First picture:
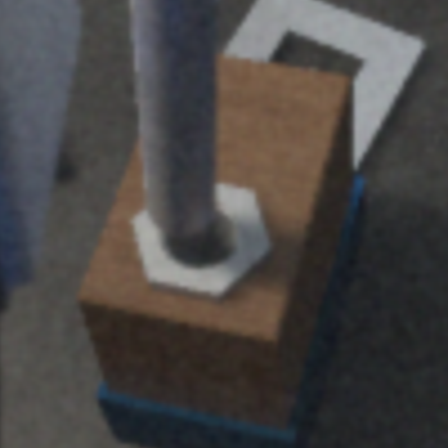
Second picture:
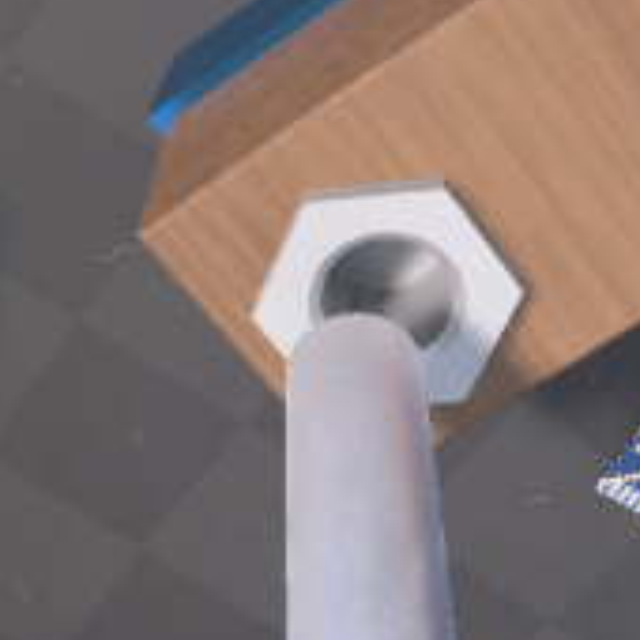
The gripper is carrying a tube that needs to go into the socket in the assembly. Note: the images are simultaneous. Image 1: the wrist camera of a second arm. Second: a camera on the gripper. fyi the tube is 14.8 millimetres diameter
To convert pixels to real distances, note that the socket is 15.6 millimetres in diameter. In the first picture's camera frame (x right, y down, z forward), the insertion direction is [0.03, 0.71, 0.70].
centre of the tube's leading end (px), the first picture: (181, 204)
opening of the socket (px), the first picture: (201, 234)
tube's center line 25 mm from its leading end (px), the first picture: (179, 140)
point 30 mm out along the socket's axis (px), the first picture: (187, 154)
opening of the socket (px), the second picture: (387, 304)
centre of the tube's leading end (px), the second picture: (354, 371)
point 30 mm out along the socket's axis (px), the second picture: (394, 419)
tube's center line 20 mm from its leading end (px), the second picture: (361, 475)
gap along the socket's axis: 1.65 cm
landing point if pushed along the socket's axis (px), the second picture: (353, 311)
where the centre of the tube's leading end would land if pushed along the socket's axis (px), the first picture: (189, 246)

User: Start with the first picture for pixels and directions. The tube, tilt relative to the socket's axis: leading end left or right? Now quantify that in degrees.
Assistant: left, 4.0°

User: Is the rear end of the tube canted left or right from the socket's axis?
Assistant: right

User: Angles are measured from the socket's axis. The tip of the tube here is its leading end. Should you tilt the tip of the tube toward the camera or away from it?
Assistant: toward

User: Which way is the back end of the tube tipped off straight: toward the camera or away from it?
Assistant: The back end is tipped toward the camera.

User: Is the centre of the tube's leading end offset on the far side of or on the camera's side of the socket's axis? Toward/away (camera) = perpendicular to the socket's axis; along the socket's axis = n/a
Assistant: camera's side

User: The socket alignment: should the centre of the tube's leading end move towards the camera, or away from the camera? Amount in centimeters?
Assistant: away, 0.27 cm

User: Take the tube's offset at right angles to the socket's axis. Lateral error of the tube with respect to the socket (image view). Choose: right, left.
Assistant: Left

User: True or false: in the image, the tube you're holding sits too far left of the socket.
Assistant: True
